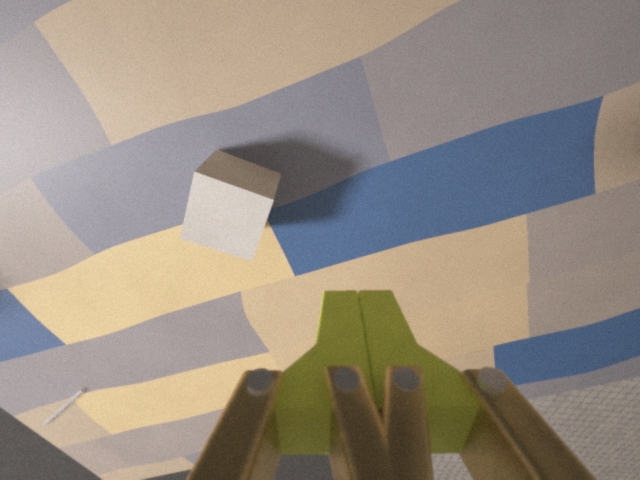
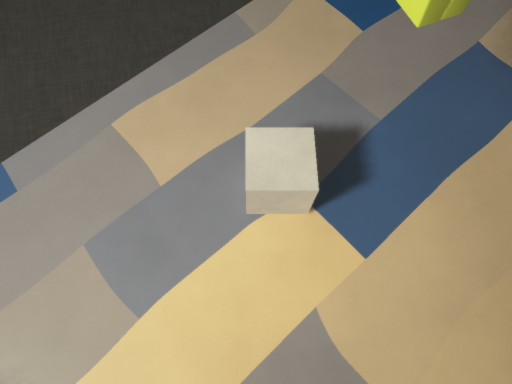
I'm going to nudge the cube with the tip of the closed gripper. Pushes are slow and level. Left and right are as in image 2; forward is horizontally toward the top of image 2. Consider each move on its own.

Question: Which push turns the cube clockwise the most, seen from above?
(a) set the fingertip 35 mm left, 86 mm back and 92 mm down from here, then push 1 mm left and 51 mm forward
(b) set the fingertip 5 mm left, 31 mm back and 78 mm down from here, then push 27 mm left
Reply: (b)

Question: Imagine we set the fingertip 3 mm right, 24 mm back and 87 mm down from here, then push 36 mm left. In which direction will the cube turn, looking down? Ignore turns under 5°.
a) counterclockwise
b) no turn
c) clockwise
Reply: b

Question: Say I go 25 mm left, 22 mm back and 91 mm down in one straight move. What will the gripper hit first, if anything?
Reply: The cube

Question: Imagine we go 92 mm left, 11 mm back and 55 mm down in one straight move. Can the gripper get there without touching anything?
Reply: Yes.

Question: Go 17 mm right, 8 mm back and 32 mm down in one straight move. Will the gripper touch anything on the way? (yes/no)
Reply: no

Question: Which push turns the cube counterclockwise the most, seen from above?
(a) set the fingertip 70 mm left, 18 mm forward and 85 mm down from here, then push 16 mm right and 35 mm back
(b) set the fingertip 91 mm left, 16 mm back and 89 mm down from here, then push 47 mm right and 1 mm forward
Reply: (a)
